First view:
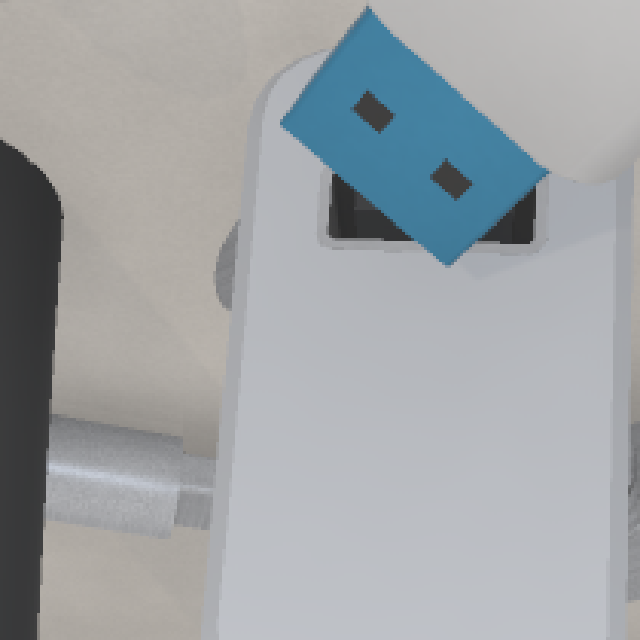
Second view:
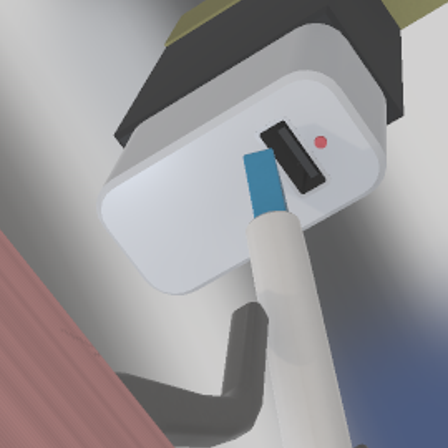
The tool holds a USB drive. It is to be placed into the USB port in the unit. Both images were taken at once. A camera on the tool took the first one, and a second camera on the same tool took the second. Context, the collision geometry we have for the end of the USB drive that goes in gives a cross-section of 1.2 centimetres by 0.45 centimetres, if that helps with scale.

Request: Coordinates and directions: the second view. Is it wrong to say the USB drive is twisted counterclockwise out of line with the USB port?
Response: Yes

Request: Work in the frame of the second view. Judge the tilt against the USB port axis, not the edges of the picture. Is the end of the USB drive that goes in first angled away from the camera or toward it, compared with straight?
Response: toward

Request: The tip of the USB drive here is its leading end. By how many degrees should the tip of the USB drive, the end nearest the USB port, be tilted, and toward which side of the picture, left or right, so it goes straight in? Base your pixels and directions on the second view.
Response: 20° to the right

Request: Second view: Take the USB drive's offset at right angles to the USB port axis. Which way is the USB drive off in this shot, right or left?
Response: It's off to the left.

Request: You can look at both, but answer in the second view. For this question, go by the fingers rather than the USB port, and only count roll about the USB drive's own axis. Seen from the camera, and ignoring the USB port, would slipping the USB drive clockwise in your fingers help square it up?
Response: No
